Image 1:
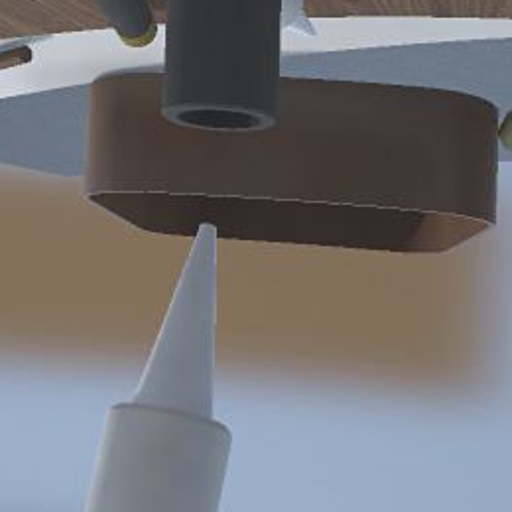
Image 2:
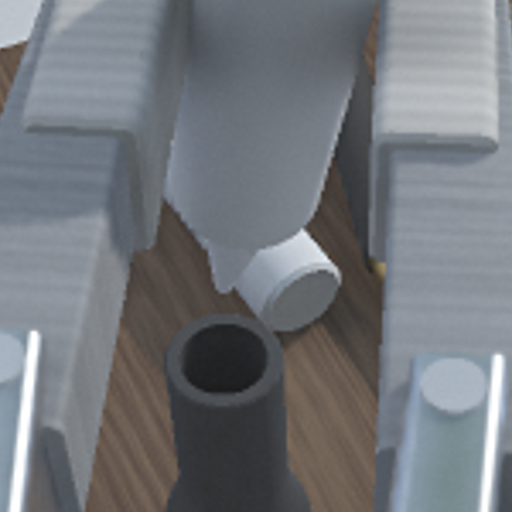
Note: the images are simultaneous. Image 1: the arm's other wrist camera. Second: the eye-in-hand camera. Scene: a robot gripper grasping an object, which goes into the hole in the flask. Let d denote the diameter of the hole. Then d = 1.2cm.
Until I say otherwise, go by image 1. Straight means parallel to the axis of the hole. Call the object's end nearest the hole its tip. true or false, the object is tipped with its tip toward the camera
false

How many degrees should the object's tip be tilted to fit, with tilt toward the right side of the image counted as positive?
-7°

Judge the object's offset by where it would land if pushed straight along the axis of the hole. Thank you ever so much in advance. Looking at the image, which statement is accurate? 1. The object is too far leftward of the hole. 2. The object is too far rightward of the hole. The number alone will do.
1
